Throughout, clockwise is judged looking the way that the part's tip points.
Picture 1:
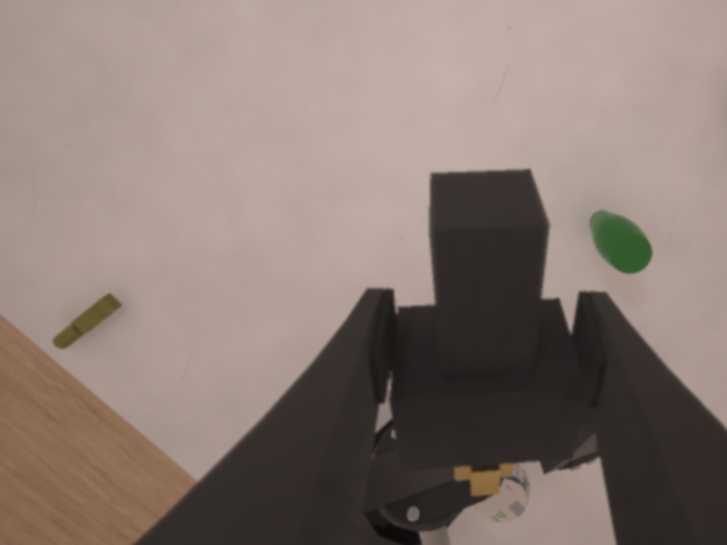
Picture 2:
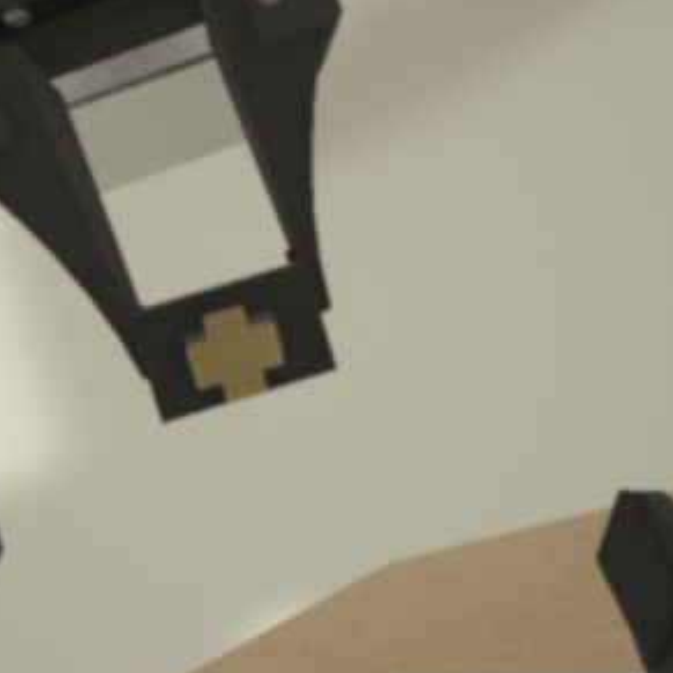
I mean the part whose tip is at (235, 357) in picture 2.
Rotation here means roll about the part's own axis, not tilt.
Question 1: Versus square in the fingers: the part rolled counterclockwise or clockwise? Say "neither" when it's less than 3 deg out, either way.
Counterclockwise

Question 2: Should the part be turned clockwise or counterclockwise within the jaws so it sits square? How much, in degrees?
4 deg clockwise
